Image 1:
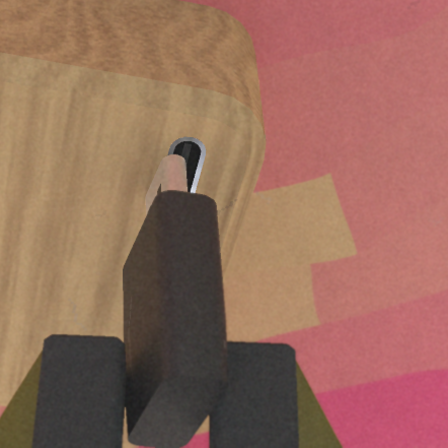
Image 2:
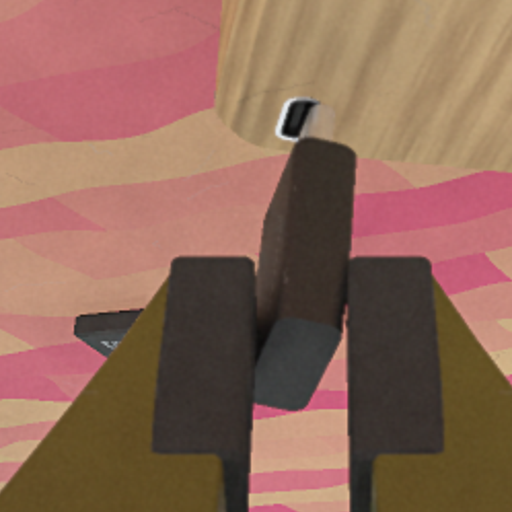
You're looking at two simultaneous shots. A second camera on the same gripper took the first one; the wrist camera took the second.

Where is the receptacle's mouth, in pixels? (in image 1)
(181, 174)

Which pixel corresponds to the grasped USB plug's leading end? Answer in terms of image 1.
(165, 178)

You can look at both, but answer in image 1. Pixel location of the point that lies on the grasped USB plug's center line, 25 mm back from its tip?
(175, 402)

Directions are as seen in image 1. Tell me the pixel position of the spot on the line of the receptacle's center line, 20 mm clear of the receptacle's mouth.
(182, 310)

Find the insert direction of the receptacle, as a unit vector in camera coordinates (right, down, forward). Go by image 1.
[0.01, -0.60, 0.80]

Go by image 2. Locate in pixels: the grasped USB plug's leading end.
(314, 129)

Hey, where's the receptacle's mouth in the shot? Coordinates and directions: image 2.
(298, 119)

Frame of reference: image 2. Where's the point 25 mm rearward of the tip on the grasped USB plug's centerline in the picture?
(292, 354)

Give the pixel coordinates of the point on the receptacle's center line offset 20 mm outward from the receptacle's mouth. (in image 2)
(291, 317)

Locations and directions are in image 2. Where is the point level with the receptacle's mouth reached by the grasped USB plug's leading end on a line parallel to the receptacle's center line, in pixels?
(315, 120)

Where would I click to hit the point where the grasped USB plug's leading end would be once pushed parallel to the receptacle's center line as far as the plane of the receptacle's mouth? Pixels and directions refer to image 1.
(165, 172)

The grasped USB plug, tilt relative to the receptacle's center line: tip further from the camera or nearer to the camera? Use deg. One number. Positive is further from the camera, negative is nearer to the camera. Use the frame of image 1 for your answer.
-14

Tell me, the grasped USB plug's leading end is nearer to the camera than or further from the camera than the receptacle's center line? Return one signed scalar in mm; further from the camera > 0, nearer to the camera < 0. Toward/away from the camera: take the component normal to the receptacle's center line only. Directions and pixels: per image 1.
-0.2

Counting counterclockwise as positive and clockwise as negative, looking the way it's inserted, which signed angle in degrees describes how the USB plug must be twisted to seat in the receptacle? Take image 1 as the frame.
5°

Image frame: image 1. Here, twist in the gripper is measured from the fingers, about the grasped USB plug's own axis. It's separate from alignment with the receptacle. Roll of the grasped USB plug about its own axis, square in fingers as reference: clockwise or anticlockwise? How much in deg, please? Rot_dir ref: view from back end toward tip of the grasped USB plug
Clockwise, 15°

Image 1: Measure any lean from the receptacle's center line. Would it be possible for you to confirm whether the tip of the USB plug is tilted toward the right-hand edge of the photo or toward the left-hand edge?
It is tilted toward the left-hand edge.

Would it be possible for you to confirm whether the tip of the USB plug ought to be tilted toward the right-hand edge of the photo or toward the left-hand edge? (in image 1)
It ought to be tilted toward the right-hand edge.
